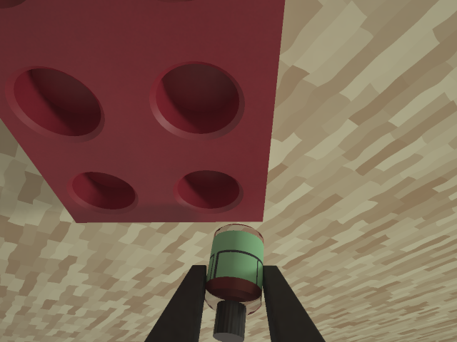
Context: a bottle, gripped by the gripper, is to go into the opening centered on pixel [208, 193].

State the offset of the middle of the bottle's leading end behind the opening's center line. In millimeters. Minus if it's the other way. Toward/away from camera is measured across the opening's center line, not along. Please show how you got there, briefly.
Leading end at [238, 235], opening at [208, 193]
Gap along the axis ≈ 13.5 mm
Pushed straight in, it lands at [238, 212]
Its miss has a component of 18.2 px away from the viewer
Scale that way ≈ 1.18 px/mm
Offset = 18.2 / 1.18 = 15.4 mm
Answer: 15.4
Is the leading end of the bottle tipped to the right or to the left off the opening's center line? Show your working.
Leading end at [238, 235]
30 mm back along its center line: [232, 297]
If it were straight, that would be at [240, 299]
The difference has a component of 7.7 px to the left
At about 2.38 px/mm, that's 7.7 / 2.38 = 3.2 mm
Its rear end leans asin(3.2 / 30) = 6° that way, so its leading end points to the right
Answer: right
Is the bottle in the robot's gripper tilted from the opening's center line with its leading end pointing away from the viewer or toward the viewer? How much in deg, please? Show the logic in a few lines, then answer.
If it were straight, the bottle would be seen about 60° from end-on
It's seen about 57° from end-on
Its rear end leans 60 - 57 = 3° toward the viewer, so its leading end points away from the viewer
Answer: 3° away
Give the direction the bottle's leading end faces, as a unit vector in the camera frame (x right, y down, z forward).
[0.13, -0.69, 0.71]
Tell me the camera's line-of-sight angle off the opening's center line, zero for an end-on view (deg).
52
